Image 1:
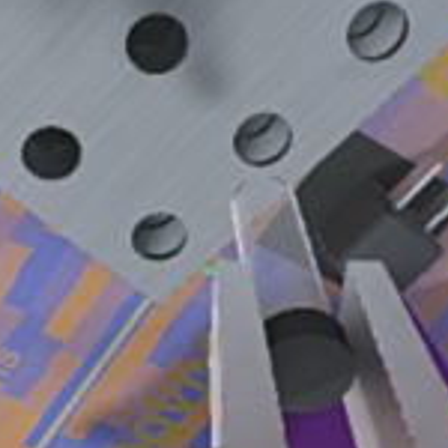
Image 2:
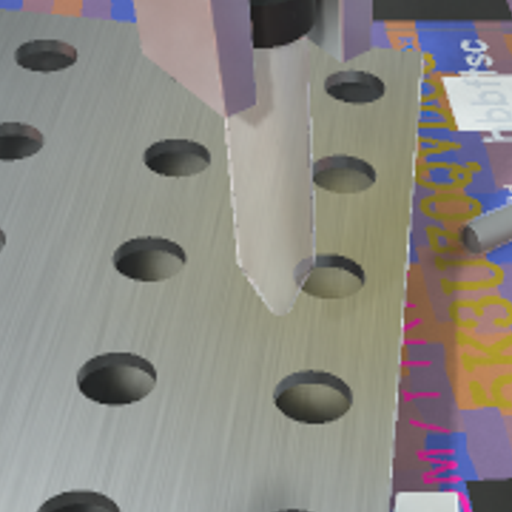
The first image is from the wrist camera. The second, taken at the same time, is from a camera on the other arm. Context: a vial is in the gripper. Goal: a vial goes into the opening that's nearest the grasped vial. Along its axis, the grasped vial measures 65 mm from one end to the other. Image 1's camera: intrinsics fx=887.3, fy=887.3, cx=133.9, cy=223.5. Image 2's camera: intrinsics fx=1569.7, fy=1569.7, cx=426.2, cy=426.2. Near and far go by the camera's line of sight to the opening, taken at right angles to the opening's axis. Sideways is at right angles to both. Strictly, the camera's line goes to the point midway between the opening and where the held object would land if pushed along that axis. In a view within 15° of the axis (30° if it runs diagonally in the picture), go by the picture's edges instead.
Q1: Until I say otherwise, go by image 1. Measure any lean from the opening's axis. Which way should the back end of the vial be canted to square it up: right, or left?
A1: It should be canted right.
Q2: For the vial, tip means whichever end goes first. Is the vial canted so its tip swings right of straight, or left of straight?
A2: Right
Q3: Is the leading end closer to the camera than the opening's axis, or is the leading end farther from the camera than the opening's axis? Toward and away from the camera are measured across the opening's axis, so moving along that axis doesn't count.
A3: Closer
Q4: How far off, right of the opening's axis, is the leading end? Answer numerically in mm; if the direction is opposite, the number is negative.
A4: -5.0
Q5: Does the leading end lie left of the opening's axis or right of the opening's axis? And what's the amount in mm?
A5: Left, 5.0 mm
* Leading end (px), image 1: (256, 176)
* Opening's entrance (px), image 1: (262, 139)
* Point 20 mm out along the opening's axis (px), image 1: (283, 178)
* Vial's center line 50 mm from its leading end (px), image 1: (290, 315)
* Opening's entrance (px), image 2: (313, 396)
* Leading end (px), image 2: (280, 309)
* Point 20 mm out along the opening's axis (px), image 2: (318, 312)
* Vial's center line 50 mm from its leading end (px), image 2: (264, 65)
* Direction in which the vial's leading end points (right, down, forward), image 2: [-0.02, 0.67, 0.74]
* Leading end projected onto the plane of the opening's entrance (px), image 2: (276, 404)
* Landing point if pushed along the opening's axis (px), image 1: (235, 132)
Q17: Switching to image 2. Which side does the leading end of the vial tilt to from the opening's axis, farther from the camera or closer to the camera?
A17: Farther
